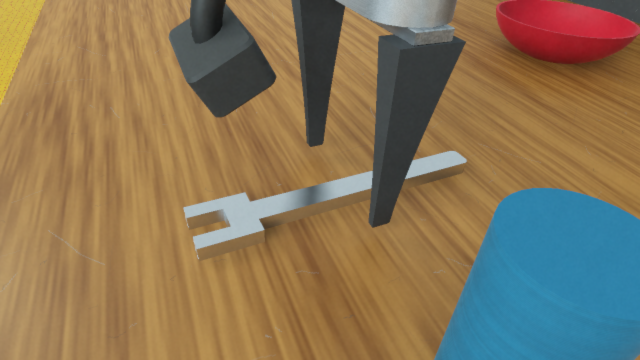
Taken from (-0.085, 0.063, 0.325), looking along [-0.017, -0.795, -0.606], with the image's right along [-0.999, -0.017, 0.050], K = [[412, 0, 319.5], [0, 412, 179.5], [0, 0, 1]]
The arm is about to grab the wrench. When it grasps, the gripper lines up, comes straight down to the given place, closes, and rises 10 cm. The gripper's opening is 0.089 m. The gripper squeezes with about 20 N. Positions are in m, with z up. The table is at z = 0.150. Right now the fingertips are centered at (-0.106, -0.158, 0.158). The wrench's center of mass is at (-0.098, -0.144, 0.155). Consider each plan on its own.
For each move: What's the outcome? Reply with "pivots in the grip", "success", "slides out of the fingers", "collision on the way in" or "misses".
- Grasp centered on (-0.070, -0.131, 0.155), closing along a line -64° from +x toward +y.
success
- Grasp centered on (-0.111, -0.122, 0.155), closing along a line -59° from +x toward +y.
success
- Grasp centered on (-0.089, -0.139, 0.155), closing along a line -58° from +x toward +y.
success
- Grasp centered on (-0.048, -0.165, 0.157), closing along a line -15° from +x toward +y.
collision on the way in
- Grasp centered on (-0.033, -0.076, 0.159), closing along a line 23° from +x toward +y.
misses
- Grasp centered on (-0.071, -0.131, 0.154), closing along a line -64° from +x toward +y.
success
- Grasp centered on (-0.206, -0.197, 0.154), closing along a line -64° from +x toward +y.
misses
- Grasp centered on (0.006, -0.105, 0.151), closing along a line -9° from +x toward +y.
collision on the way in
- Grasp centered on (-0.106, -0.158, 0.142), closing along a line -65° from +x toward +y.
collision on the way in
